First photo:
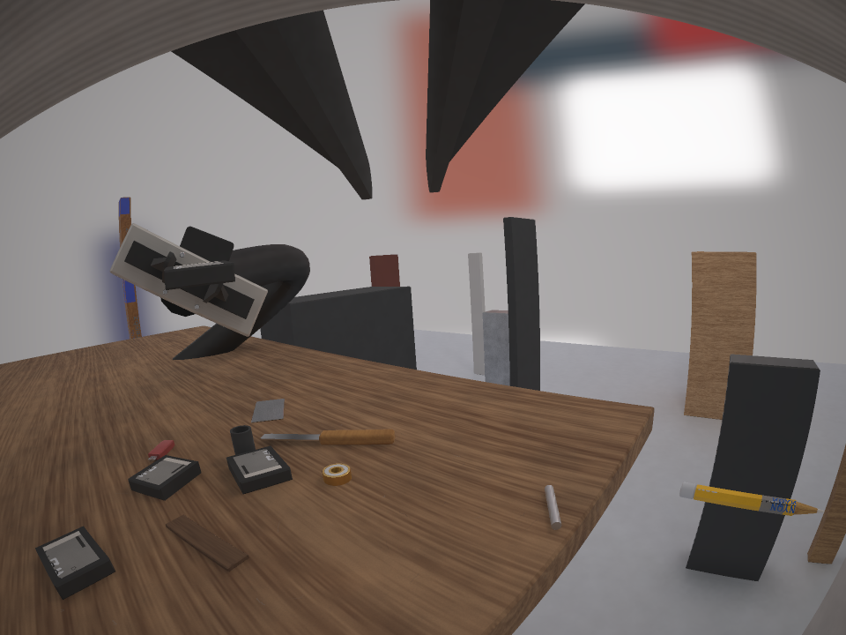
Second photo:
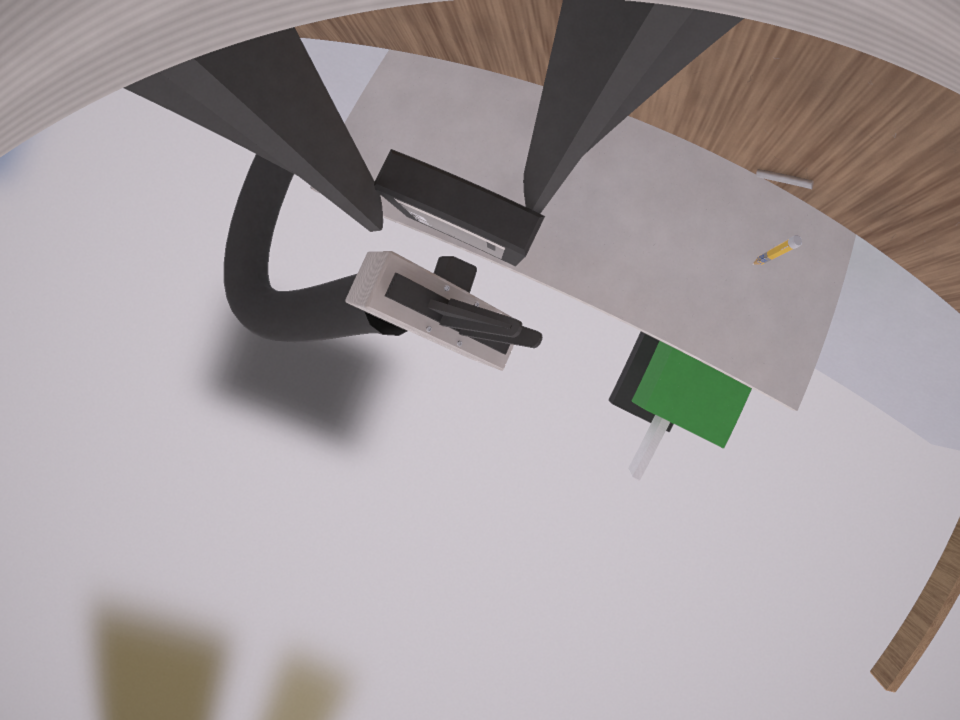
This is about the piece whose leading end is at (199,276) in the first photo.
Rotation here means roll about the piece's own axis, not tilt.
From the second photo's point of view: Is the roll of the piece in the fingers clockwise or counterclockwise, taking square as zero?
Clockwise
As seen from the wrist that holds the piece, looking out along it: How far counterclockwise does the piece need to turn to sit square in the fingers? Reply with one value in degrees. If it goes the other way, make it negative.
31
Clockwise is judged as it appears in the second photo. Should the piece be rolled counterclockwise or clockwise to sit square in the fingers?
Counterclockwise
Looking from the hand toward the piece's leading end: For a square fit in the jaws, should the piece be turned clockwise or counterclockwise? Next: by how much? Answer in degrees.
31 degrees counterclockwise
